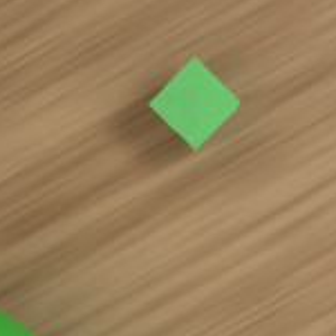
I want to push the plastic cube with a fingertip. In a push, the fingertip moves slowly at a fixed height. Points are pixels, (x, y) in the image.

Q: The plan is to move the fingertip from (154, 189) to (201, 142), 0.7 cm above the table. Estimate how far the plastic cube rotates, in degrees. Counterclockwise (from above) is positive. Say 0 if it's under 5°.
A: 27
